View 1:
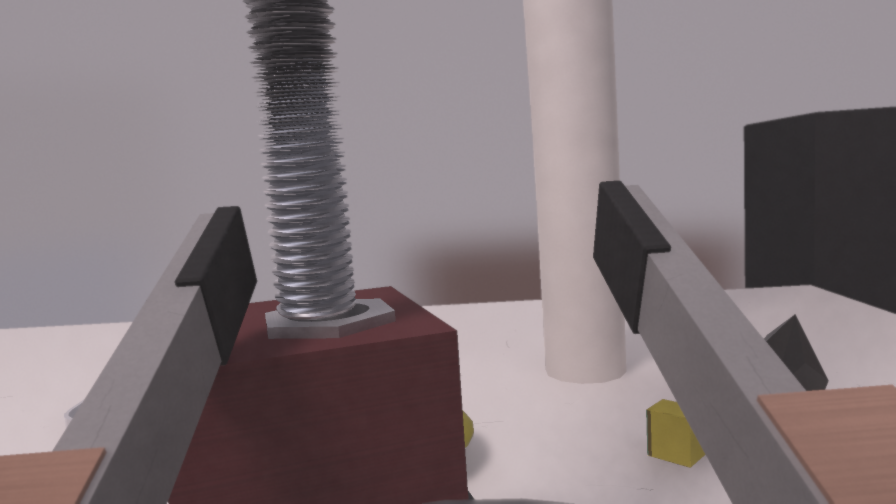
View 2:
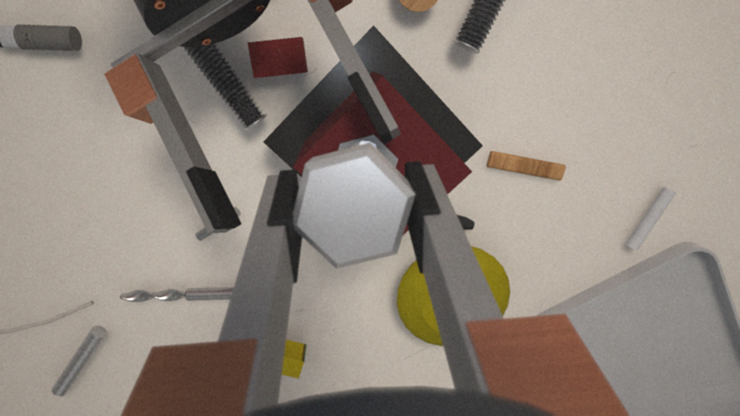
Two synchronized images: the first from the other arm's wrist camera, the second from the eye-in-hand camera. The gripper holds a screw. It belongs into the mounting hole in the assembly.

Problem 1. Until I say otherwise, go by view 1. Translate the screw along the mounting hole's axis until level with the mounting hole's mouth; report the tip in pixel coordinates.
(317, 316)

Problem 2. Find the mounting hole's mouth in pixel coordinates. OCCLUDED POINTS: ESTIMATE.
(328, 311)

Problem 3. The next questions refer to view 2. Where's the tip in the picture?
(364, 160)

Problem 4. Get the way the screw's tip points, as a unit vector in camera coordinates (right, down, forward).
[0.02, -0.23, 0.97]

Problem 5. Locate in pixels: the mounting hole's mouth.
(364, 168)

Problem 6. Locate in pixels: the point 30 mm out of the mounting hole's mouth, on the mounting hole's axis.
(367, 184)

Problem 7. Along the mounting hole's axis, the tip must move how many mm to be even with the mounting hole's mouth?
2 mm

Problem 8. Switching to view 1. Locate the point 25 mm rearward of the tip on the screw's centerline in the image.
(308, 208)

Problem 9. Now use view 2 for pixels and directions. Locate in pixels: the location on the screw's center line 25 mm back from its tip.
(362, 167)

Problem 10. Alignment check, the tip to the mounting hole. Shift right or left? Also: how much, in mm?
0 mm

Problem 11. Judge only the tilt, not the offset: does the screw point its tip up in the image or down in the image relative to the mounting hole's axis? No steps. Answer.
Down

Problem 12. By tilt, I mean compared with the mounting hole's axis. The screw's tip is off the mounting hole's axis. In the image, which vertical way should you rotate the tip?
Up

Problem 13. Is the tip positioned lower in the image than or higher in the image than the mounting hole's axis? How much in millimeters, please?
5 mm higher

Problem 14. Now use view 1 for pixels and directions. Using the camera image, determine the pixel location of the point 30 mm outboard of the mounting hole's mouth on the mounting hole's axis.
(317, 194)

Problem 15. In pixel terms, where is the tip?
(317, 307)

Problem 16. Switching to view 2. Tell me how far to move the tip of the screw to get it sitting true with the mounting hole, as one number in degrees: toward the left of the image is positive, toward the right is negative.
4.4°

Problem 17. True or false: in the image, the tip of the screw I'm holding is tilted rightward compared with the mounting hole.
True

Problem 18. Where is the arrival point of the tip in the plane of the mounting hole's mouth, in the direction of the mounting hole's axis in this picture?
(364, 159)

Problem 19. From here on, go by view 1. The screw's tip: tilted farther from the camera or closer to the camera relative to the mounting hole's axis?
Farther

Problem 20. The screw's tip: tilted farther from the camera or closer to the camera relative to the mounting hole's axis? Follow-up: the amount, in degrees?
6.7 degrees farther
